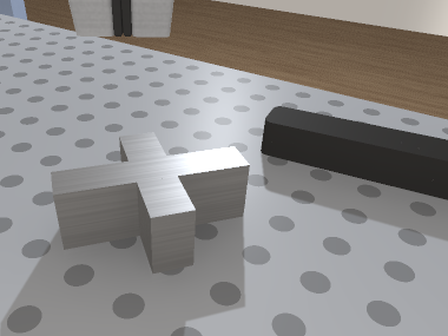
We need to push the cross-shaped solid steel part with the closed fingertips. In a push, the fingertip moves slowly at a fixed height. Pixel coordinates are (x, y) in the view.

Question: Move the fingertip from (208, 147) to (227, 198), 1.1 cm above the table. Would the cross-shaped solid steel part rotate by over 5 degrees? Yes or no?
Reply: Yes
